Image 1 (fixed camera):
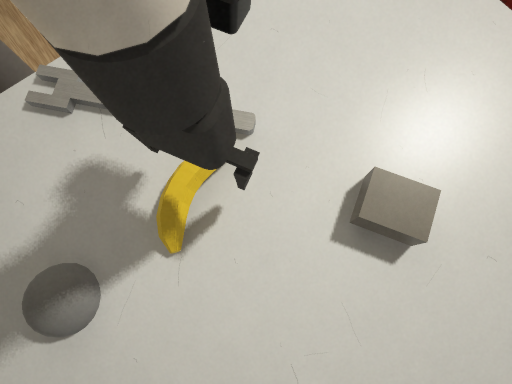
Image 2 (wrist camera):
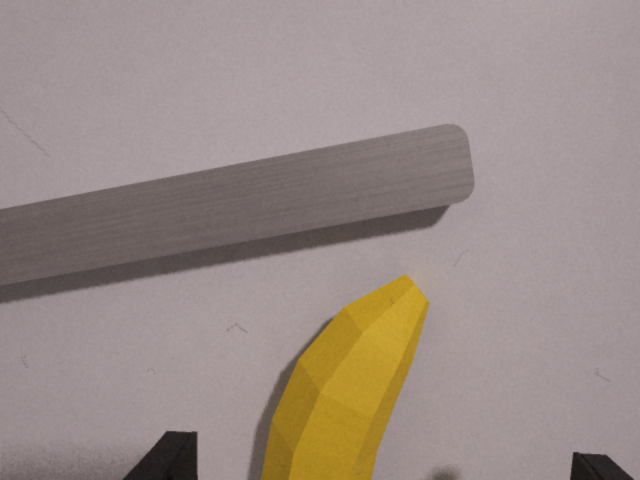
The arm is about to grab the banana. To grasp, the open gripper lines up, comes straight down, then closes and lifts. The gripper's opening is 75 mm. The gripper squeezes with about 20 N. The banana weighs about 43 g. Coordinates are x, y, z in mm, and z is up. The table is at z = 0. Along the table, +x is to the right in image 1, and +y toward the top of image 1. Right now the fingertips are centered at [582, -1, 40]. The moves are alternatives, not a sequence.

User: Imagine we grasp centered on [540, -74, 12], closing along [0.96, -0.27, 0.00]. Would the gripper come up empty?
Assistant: Yes.

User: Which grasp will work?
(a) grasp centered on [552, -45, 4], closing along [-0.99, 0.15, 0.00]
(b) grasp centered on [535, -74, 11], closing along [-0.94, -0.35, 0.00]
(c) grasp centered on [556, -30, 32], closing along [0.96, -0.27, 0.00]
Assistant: (a)

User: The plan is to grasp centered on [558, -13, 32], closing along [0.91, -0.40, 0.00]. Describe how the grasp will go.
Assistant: The fingers miss it, and close on air.
